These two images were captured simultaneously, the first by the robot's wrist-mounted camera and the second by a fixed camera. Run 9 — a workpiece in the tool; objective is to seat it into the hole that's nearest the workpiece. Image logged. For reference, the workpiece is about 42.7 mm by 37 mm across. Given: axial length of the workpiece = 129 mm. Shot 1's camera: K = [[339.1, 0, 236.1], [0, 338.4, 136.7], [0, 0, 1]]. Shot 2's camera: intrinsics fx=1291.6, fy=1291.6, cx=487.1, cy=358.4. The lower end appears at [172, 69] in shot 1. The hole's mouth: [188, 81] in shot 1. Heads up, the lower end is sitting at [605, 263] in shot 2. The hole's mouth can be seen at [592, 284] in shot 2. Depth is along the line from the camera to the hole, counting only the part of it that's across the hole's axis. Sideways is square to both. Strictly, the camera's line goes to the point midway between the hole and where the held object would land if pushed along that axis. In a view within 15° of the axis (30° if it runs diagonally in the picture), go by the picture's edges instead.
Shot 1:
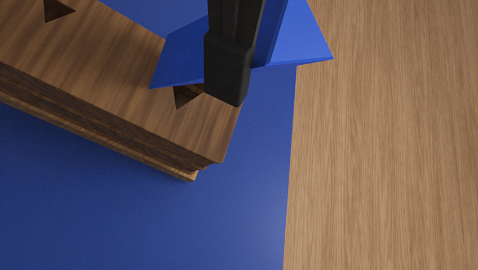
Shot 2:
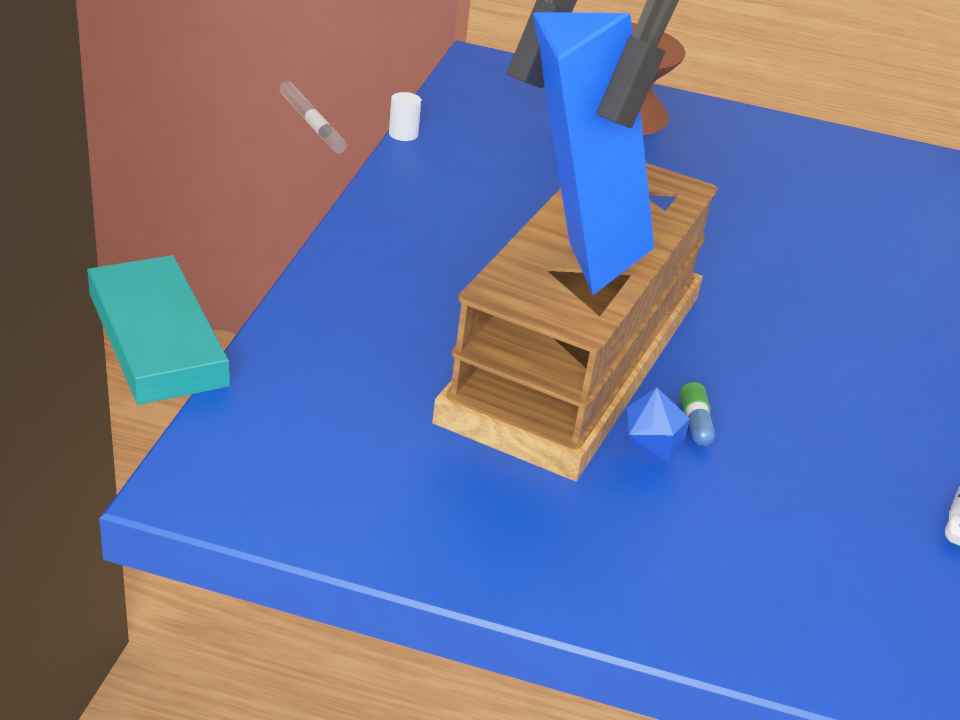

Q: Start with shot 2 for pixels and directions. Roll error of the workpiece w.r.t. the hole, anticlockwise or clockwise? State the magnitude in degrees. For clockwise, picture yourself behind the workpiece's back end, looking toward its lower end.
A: 22° clockwise
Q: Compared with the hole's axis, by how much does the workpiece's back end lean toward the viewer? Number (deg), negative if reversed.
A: 9
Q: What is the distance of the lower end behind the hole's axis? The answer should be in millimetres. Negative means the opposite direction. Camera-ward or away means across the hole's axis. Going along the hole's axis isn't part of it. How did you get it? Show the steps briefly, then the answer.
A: Shot 2: lower end at [605, 263], hole at [592, 284]
Shot 1: lower end at [172, 69], hole at [188, 81]
Let g be the gap along the axis, d the offset away from shot 2's camera, and s the offset to the right in shot 2
s ≈ 4.3 mm
In shot 2 it looks 11.4 mm out along the axis: 0.84 g + 0.55 d = 11.4
In shot 1 it looks -14.3 mm across the axis (right is positive): -0.84 d - 0.55 s = -14.3
Solving: g = 4.3 mm, d = 14.2 mm
So: 14.2
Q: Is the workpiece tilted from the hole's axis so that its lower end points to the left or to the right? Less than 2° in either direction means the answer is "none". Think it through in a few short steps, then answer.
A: Lower end at [605, 263]
50 mm back along its center line: [594, 179]
If it were straight, that would be at [623, 172]
The difference has a component of 27.6 px to the left
At about 2.19 px/mm, that's 27.6 / 2.19 = 12.6 mm
Its back end leans asin(12.6 / 50) = 15° that way, so its lower end points to the right
So: Right
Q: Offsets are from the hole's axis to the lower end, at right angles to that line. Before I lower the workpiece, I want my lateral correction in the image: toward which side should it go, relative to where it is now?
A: The left.
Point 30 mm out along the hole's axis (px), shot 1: [203, 65]
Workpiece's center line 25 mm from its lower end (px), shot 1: [188, 64]
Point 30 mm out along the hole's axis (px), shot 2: [602, 231]
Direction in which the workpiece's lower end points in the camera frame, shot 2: [0.17, 0.71, 0.68]
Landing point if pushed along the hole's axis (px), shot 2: [604, 270]
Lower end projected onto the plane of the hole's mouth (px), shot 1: [170, 71]
